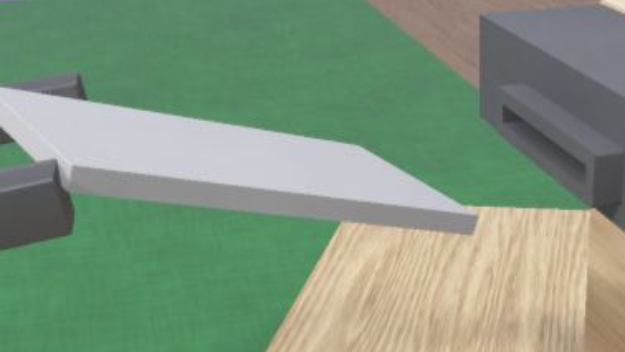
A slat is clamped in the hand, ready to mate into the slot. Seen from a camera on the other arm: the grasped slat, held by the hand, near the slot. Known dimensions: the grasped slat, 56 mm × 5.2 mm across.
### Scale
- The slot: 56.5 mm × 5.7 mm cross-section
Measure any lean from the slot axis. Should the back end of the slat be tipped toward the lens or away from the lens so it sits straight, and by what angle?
Away from the lens, 22.9°

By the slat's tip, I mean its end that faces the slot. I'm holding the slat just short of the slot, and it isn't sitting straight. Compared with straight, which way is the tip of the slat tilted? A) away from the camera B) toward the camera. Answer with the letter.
A

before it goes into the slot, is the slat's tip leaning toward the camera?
no

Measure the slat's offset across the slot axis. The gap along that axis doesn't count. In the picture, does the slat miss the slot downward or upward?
It misses downward in the picture.

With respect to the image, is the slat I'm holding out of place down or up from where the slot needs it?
down

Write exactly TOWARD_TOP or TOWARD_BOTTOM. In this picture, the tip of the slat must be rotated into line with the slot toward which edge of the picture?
TOWARD_TOP

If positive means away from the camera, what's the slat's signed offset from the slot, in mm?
+1.8 mm

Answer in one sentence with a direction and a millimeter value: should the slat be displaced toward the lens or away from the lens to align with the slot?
It should be displaced 1.8 mm toward the lens.
